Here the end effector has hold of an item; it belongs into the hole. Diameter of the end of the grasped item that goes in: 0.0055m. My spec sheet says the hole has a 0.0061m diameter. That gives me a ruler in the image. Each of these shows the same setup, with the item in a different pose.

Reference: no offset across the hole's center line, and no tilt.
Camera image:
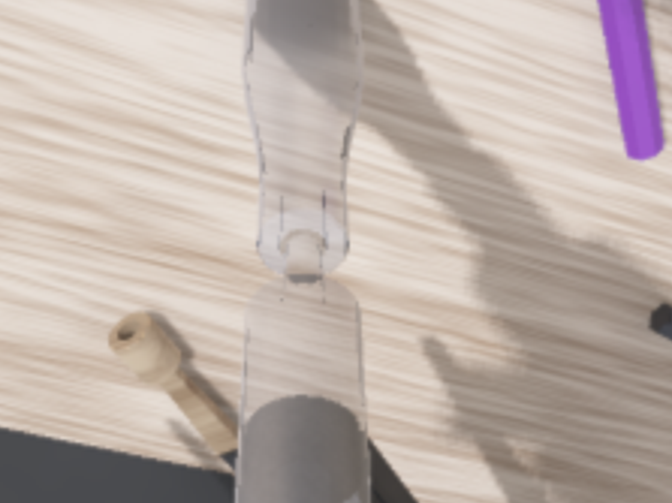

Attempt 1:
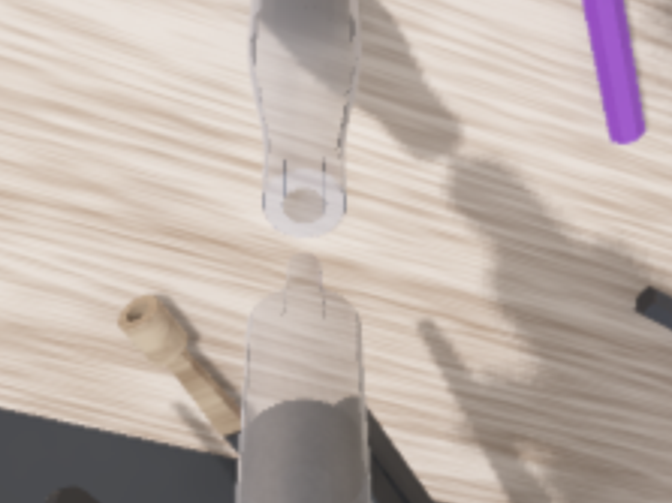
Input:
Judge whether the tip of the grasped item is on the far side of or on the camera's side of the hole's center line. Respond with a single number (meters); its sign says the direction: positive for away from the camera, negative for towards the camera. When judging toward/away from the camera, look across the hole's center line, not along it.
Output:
0.0000
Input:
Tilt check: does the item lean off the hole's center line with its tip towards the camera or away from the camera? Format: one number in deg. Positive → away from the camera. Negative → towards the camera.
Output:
1.9
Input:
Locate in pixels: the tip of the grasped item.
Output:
(304, 265)

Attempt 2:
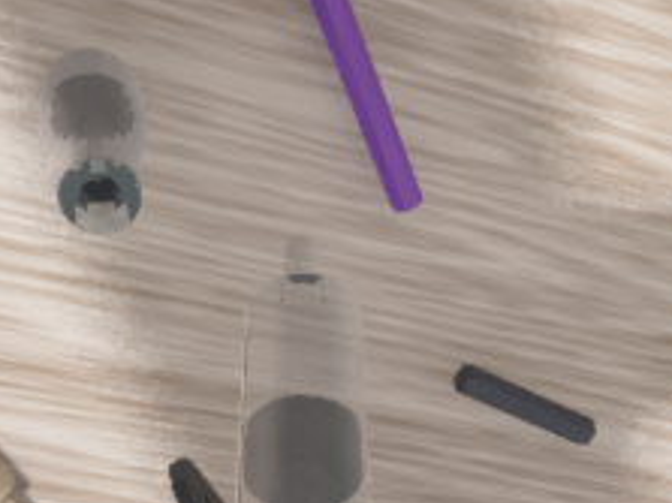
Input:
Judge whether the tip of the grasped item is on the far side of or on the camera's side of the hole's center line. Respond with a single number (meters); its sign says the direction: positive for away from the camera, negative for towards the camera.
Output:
0.0068
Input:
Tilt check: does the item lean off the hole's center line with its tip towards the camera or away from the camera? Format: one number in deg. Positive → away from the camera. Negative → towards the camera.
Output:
-17.2
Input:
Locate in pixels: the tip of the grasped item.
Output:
(302, 247)

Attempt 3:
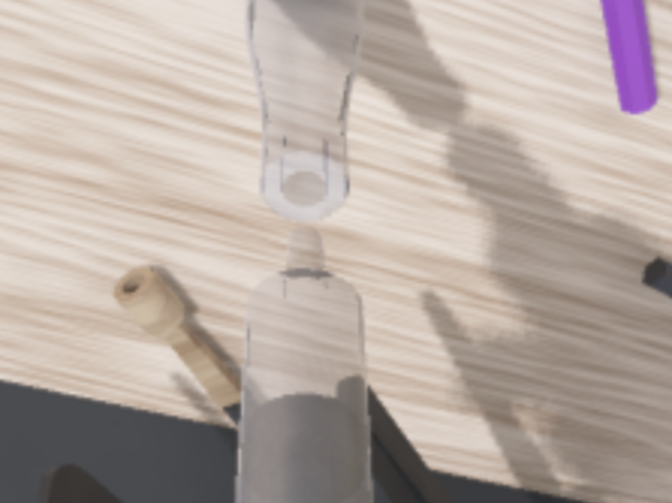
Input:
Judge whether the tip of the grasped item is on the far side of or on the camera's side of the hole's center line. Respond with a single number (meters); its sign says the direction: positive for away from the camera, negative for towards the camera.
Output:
0.0003
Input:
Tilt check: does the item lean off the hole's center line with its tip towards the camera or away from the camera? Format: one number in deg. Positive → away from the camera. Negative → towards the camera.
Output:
-0.3
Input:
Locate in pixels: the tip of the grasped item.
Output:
(305, 239)

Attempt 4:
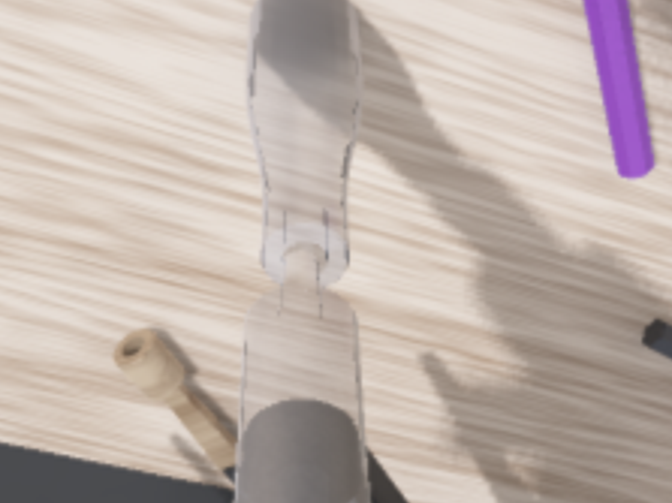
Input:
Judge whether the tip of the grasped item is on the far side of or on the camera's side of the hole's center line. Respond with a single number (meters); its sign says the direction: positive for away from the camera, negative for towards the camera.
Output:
-0.0019
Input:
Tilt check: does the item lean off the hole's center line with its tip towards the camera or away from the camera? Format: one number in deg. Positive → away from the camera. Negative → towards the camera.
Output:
1.7
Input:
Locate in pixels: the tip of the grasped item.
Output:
(300, 263)

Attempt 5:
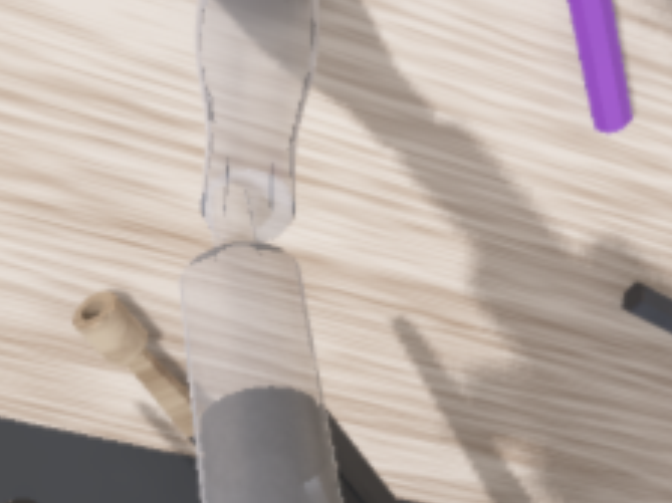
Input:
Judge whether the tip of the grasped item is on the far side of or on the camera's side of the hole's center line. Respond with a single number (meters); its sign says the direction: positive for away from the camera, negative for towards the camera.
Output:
-0.0041
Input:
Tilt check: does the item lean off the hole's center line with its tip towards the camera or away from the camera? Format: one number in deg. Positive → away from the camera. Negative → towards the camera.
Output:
-10.4
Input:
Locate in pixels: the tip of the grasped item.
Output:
(228, 196)

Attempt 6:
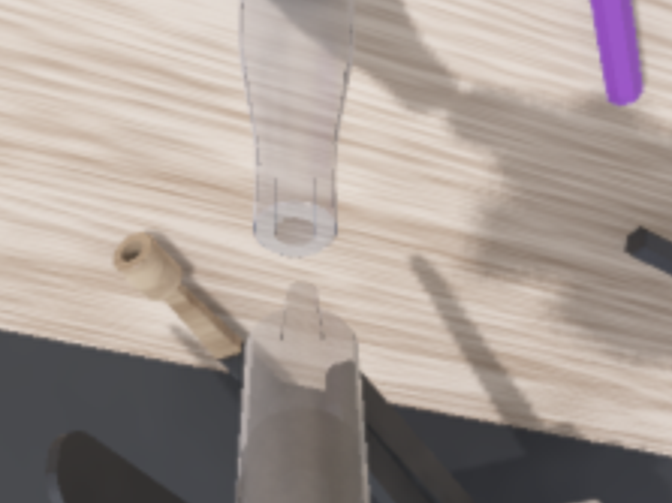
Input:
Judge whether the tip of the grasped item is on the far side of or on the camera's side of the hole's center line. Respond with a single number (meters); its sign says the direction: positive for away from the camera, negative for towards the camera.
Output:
-0.0013
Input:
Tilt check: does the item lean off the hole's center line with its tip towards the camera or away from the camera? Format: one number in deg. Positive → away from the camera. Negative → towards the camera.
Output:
18.2
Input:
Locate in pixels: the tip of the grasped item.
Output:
(302, 294)

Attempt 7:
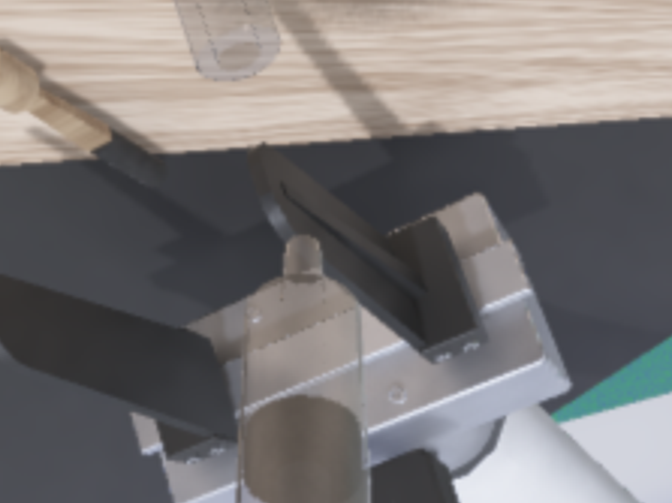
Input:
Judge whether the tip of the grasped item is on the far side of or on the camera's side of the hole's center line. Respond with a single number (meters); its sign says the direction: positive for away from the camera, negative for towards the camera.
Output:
0.0023
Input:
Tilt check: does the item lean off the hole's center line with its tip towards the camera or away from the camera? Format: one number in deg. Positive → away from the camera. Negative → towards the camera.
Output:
29.6
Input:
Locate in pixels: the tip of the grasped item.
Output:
(302, 247)
